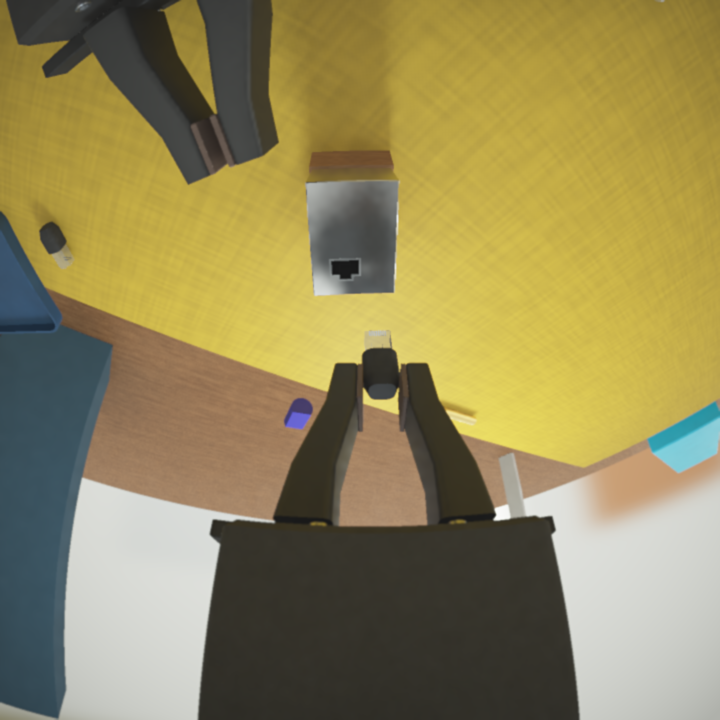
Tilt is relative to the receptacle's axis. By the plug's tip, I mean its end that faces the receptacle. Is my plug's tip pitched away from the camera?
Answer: No.

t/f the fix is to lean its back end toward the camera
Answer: true

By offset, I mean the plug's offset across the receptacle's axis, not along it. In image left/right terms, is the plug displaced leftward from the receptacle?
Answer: No

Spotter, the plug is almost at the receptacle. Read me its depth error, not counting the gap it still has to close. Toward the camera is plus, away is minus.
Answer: -30.9 mm

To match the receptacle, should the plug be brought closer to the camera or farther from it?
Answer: Closer

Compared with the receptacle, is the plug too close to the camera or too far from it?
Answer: Too far
